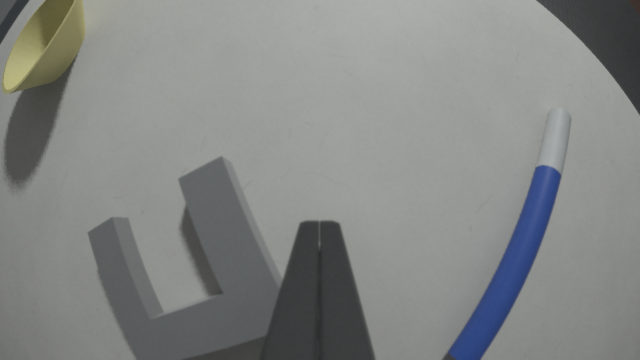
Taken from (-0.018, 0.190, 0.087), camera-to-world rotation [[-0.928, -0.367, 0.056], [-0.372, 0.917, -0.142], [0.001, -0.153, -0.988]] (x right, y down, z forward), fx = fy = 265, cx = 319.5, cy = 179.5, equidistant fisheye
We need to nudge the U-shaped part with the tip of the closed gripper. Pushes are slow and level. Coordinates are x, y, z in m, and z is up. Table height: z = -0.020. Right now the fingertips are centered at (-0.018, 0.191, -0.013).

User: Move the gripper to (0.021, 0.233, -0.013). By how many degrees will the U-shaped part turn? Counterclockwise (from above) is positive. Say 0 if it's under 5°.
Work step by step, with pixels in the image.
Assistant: The push goes from (319, 224) to (192, 279).
In the image, it goes mostly left.
The center of mass is at (181, 286).
The push's line passes through the center of mass.
Pushing left, through the center of mass, slides it with almost no turn.
Answer: 0
